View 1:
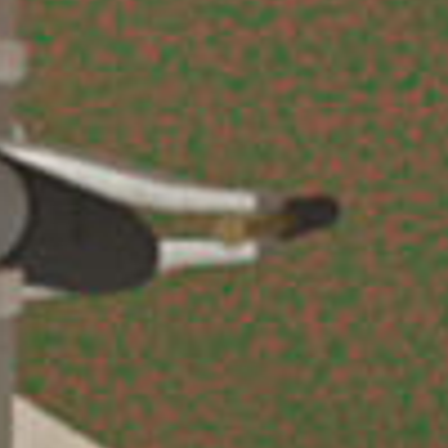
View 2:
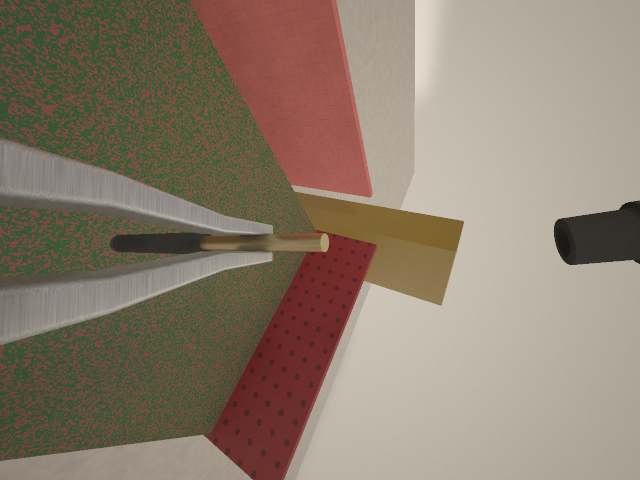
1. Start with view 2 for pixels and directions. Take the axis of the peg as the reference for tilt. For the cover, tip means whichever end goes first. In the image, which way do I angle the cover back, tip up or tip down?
Tip up

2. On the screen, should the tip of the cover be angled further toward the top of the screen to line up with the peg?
Yes

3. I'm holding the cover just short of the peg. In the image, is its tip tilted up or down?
Down

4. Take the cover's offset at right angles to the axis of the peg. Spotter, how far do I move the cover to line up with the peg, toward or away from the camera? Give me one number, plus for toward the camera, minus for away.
-1.8 mm

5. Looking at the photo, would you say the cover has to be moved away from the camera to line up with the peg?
Yes

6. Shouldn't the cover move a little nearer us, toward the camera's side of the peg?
No
